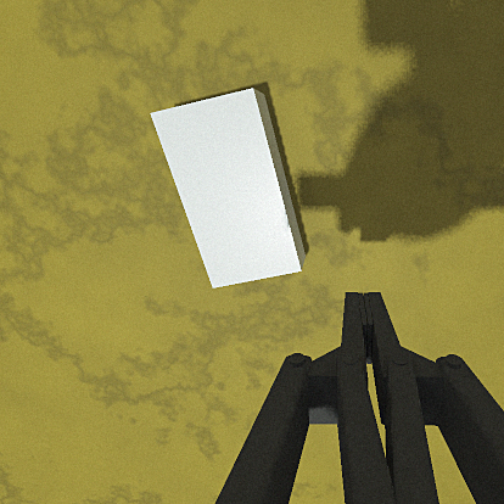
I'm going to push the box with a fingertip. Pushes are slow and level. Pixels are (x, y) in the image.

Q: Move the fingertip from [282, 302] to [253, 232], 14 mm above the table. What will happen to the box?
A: It slides along with almost no turn.
